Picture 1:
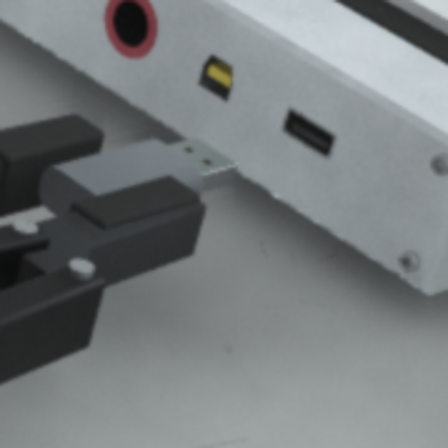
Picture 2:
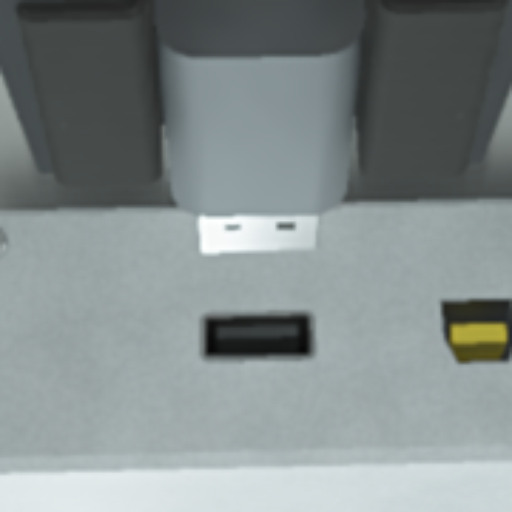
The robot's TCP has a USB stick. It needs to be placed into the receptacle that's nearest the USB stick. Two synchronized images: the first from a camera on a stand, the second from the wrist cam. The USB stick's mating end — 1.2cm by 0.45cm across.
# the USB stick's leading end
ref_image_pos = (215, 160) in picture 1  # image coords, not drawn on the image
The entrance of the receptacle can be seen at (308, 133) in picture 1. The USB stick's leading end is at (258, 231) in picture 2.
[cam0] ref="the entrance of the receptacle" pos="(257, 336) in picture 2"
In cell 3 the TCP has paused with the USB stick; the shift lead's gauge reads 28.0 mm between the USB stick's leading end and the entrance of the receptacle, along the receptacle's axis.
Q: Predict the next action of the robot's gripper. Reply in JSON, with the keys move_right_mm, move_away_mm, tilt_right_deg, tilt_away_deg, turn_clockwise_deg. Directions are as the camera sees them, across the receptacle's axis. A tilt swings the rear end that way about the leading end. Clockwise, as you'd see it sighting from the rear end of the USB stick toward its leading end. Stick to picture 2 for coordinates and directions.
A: {"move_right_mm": 0.0, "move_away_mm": -0.2, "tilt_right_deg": 0, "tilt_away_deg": 0, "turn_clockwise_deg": 0}
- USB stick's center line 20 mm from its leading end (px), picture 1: (144, 180)
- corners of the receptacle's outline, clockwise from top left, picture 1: (289, 108), (335, 136), (328, 158), (283, 130)
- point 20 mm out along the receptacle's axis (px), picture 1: (242, 151)
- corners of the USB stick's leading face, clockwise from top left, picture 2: (199, 213), (315, 210), (317, 249), (200, 252)
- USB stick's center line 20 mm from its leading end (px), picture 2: (258, 135)
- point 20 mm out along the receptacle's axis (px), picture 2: (258, 265)
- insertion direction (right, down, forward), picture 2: [0.00, 0.52, 0.85]
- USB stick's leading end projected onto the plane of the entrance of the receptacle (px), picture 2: (257, 334)
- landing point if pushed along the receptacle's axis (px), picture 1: (308, 133)

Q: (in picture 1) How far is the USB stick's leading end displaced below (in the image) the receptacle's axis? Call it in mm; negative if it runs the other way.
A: 0
